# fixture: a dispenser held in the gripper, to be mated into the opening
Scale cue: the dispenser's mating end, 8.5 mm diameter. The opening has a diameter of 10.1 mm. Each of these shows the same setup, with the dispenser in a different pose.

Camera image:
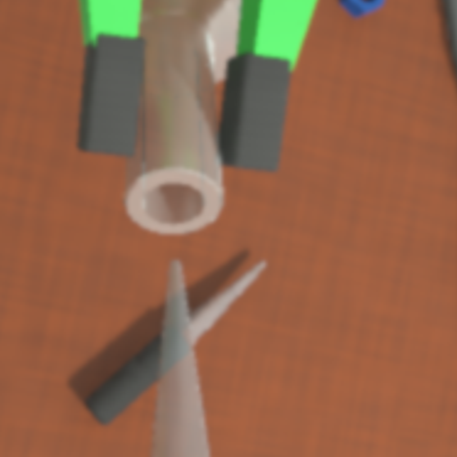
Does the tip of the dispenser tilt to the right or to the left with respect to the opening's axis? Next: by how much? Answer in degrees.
0 degrees

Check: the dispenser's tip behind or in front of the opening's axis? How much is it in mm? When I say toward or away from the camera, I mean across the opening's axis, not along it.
0.0 mm

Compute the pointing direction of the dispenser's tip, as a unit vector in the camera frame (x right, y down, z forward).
[-0.02, -0.83, 0.55]

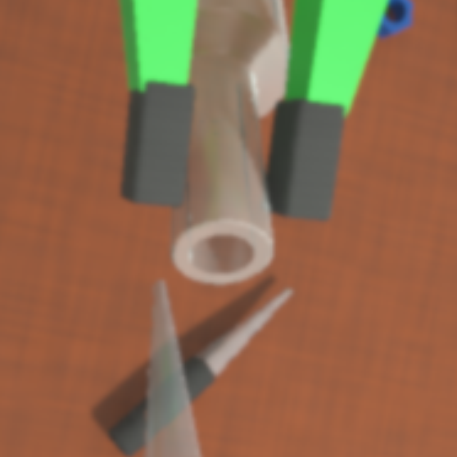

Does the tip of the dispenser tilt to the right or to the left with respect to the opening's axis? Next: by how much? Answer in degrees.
left, 3 degrees

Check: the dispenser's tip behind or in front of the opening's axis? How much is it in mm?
behind, 4.5 mm

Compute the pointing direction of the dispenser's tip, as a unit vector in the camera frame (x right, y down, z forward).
[-0.06, -0.77, 0.63]

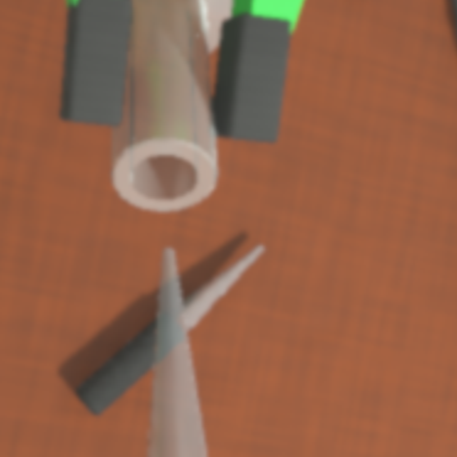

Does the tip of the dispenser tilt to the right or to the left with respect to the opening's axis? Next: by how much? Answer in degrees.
left, 1 degree

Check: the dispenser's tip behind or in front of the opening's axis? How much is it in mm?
behind, 6.4 mm

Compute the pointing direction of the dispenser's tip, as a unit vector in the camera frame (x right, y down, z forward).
[-0.04, -0.87, 0.49]

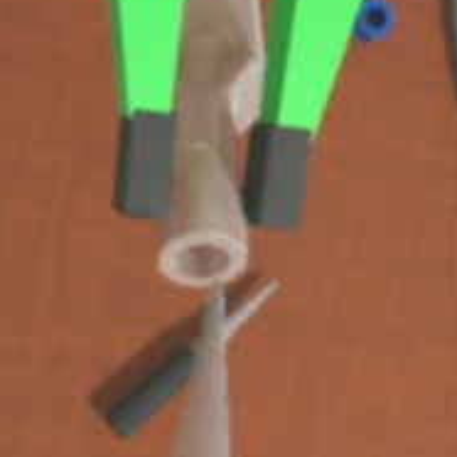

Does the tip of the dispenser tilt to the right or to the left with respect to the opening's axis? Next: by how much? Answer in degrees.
right, 6 degrees

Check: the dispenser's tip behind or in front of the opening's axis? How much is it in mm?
in front, 9.4 mm

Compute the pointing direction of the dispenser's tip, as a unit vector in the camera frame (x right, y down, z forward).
[0.11, -0.77, 0.63]

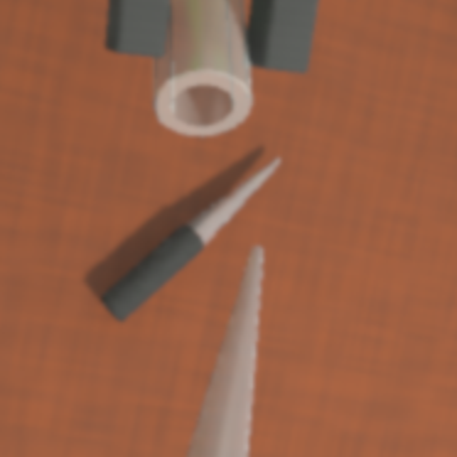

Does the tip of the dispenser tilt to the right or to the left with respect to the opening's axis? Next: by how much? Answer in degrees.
right, 13 degrees

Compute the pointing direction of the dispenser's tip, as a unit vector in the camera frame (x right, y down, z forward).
[0.21, -0.87, 0.44]

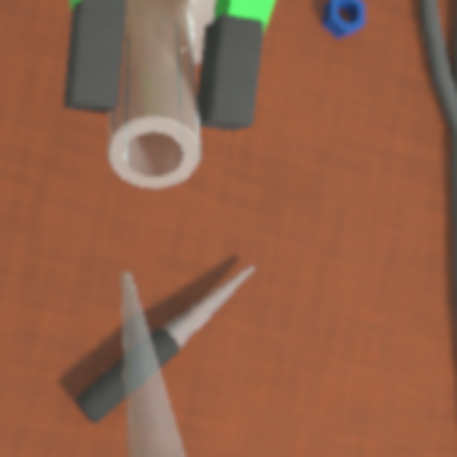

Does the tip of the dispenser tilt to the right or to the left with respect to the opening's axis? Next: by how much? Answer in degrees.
left, 8 degrees

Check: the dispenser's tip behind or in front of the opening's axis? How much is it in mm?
behind, 3.1 mm

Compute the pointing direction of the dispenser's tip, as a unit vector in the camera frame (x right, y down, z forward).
[-0.15, -0.80, 0.59]
